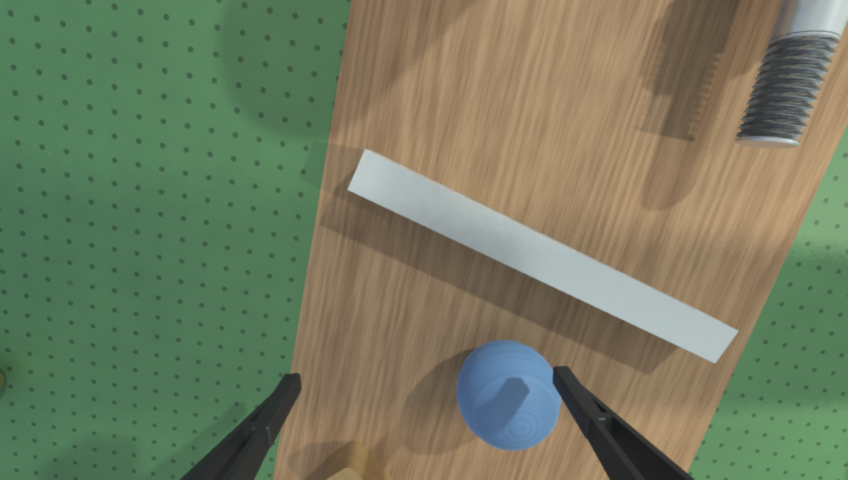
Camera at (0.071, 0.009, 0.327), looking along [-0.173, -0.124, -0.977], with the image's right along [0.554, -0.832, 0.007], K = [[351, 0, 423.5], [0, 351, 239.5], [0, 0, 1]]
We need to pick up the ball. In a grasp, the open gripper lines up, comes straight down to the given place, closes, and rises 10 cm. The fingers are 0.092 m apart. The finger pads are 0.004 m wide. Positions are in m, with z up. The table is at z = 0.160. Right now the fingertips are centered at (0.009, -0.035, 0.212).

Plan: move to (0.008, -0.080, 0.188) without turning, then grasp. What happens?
It's held firmly, and lifts cleanly.
